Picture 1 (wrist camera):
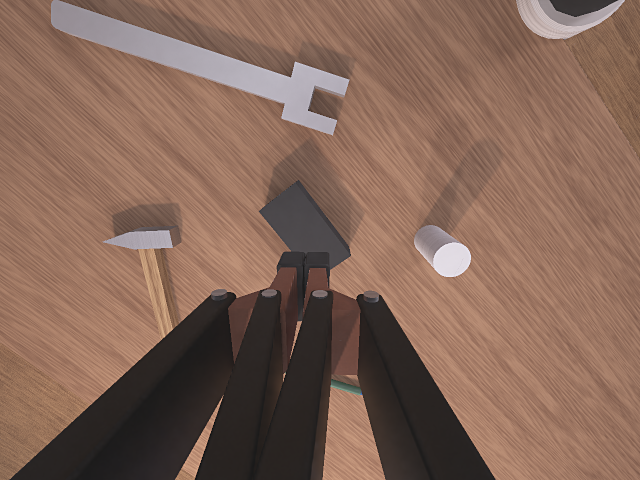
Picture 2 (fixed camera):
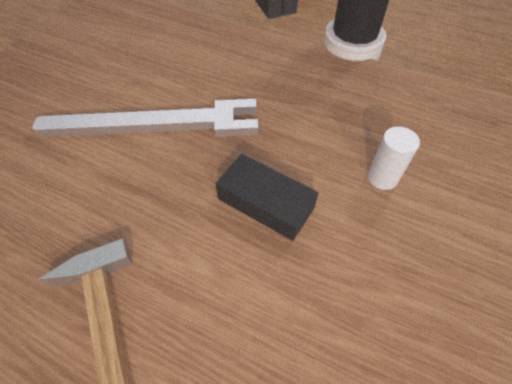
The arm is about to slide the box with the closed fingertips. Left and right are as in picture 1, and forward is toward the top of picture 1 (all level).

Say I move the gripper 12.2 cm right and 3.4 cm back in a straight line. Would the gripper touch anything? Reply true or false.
false
